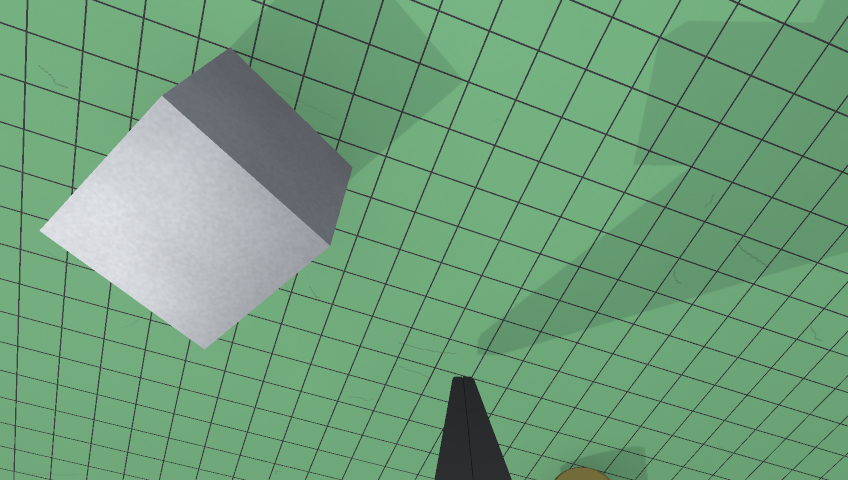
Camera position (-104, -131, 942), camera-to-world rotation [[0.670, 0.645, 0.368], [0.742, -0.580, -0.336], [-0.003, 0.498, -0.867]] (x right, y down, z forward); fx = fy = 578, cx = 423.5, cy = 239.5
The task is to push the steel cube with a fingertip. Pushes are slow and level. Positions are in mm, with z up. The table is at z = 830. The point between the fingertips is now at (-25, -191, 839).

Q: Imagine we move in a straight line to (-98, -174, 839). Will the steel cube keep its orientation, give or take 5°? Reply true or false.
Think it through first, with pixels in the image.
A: The push goes from (462, 383) to (278, 117).
In the image, it goes mostly up.
The center of mass is at (217, 194). Projected to the push's height, it's at (229, 177).
The push's line passes right of the center of mass.
Pushing up, right of the center of mass, turns it counterclockwise.
Answer: false

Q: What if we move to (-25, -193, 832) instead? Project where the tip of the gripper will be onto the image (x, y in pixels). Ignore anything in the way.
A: (453, 366)

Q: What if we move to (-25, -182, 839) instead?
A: (493, 363)

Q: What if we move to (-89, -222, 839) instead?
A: (161, 291)

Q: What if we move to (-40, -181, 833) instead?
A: (453, 309)
